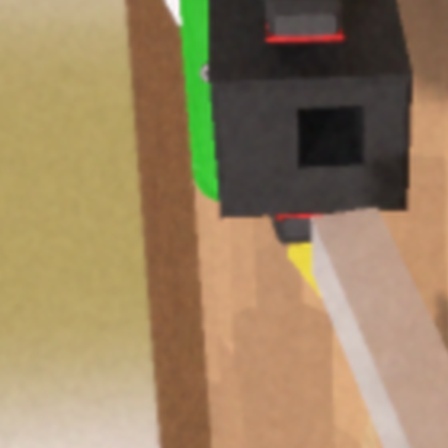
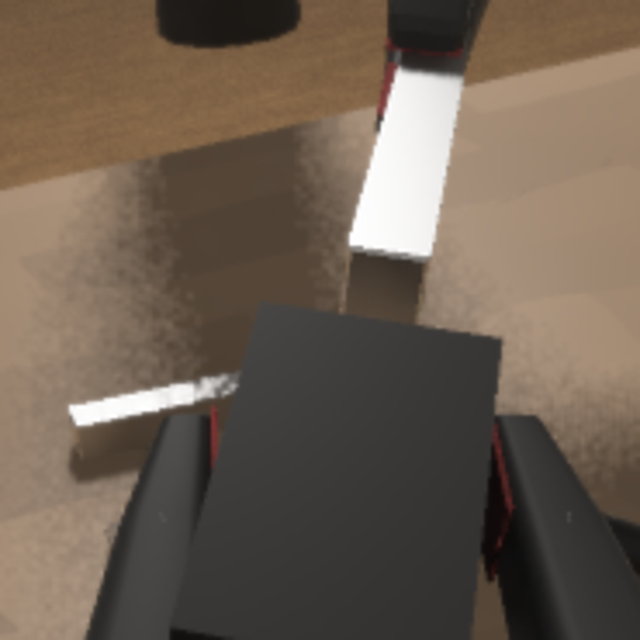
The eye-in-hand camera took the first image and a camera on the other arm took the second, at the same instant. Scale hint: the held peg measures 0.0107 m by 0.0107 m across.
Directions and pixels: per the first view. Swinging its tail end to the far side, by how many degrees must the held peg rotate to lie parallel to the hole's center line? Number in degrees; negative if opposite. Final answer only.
-2
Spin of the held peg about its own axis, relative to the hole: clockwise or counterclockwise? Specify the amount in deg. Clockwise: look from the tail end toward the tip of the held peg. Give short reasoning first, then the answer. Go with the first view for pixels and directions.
Across its tip, its midline runs from (314, 243) to (372, 234)
Matched to the hole, that would run from (314, 243) to (372, 234)
So it's rolled about 0°
So: 0°
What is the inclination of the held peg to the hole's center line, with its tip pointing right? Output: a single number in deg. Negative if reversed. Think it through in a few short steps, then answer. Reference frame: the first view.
Tip at (343, 239)
30 mm back along its center line: (395, 355)
If it were straight, that would be at (358, 357)
The difference has a component of 37.1 px right
At about 6.9 px/mm, that's 37.1 / 6.9 = 5.4 mm
Its tail end leans asin(5.4 / 30) = 10° that way, so its tip points left
So: -10
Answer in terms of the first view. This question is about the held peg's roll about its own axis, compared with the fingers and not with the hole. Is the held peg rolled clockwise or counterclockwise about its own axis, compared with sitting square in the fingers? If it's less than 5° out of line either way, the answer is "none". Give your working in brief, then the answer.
Across its tip, its midline runs from (314, 243) to (372, 234)
Square in the fingers, that would run from (314, 243) to (372, 234)
So it's rolled about 0°
So: none
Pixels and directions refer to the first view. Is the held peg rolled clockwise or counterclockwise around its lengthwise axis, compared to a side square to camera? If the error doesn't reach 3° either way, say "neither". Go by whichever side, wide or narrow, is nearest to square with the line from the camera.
clockwise
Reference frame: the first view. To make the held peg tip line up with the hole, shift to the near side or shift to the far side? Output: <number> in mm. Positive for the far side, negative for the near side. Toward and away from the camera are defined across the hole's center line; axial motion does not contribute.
-1.7
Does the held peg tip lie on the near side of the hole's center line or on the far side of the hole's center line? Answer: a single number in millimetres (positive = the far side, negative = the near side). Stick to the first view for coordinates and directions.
1.7
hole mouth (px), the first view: (331, 138)
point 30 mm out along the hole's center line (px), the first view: (343, 237)
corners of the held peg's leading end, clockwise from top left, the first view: (313, 217), (372, 208), (371, 259), (315, 268)
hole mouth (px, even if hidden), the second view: (339, 436)
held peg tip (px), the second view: (383, 288)
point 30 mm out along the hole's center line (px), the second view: (372, 276)
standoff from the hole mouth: 27.9 mm
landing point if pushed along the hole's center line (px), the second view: (353, 439)
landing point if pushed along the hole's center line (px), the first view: (331, 146)
